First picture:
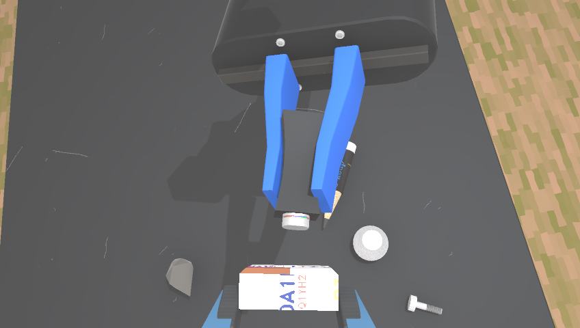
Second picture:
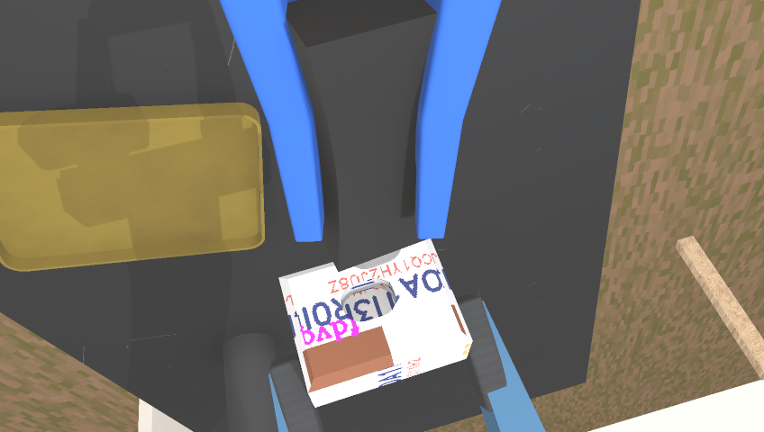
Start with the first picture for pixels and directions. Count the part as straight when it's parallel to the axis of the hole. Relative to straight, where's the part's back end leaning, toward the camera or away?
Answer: It's leaning away from the camera.
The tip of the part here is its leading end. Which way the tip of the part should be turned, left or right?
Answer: It should be turned to the right.
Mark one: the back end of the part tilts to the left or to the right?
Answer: right
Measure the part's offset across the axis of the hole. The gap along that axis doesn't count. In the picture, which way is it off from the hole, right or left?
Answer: right
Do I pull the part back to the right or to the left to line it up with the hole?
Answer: left
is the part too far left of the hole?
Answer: no
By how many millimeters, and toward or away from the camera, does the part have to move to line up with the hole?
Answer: 3.7 mm toward the camera.
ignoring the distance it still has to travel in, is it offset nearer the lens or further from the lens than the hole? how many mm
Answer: further from the lens, 3.7 mm
